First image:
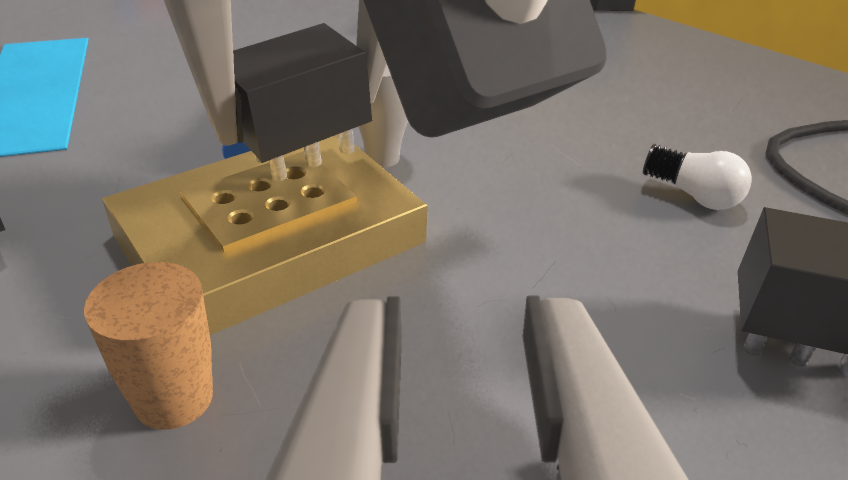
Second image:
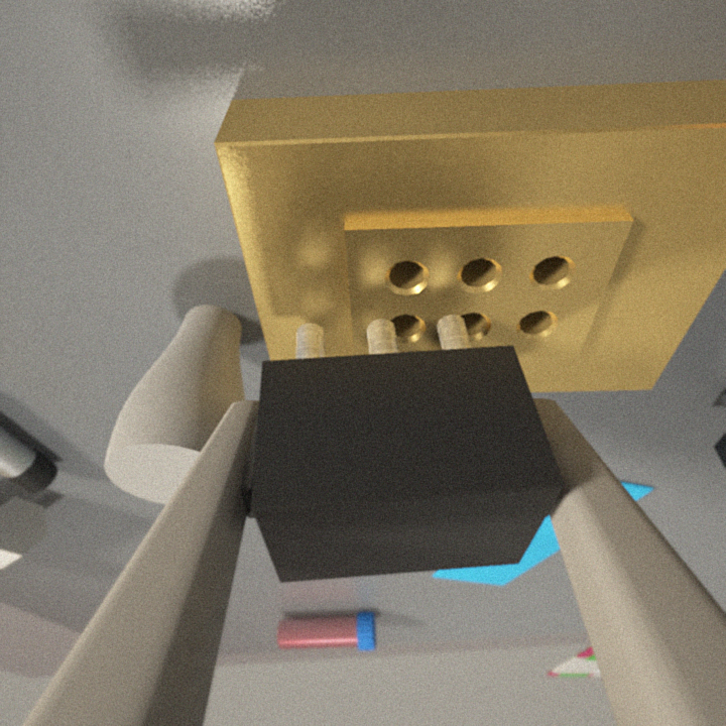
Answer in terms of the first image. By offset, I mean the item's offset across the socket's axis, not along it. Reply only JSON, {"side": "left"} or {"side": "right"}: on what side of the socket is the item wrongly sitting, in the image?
{"side": "right"}

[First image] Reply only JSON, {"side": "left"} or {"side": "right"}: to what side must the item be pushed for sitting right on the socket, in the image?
{"side": "left"}

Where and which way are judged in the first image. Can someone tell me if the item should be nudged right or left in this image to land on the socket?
It should be nudged left.

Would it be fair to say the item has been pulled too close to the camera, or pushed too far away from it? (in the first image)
pushed

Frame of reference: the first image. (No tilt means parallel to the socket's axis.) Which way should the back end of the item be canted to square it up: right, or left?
It should be canted right.

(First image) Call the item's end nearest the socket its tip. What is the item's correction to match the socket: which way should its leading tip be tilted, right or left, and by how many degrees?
Left, 4 degrees

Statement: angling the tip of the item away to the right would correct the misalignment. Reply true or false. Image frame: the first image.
false

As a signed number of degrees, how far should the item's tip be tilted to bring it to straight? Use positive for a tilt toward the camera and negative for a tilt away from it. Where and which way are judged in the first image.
+2°
